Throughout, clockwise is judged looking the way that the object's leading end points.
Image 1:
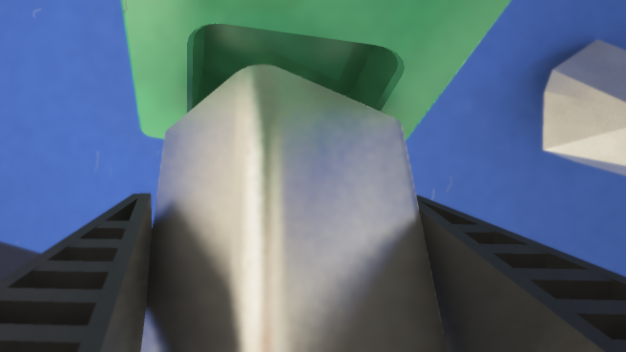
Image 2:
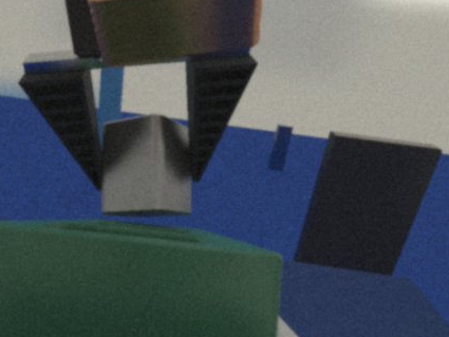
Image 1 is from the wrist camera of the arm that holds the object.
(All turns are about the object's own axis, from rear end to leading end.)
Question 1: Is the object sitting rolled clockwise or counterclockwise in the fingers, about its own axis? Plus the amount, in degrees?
31° clockwise
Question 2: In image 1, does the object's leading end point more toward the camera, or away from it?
Away
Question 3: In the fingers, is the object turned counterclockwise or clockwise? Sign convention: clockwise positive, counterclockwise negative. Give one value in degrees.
31
